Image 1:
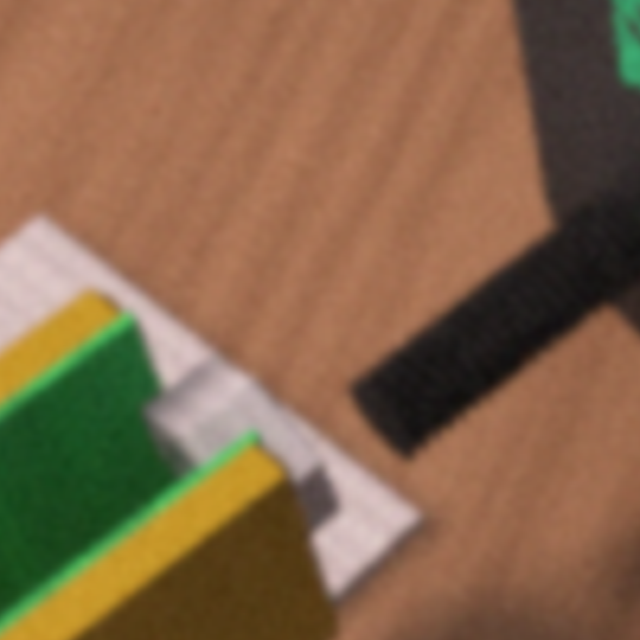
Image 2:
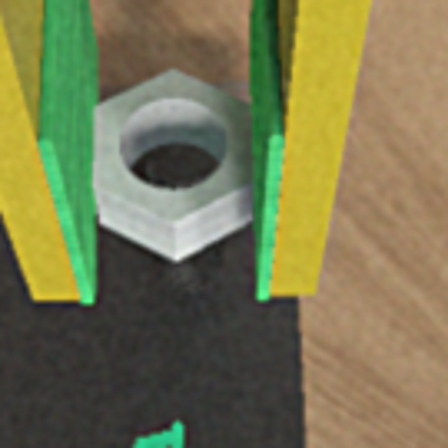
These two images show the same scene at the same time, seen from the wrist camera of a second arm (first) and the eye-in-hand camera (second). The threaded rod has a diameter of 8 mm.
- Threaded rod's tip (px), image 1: (379, 422)
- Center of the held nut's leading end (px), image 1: (278, 431)
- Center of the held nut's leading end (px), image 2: (176, 185)
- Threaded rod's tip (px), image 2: (183, 148)
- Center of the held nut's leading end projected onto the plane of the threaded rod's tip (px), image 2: (179, 228)
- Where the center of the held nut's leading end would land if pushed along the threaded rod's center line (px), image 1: (366, 364)
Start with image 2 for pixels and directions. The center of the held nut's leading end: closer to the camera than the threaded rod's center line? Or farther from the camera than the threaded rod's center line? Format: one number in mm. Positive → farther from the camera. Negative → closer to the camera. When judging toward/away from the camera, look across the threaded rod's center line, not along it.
-8
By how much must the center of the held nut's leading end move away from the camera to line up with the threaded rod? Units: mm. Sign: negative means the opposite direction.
8
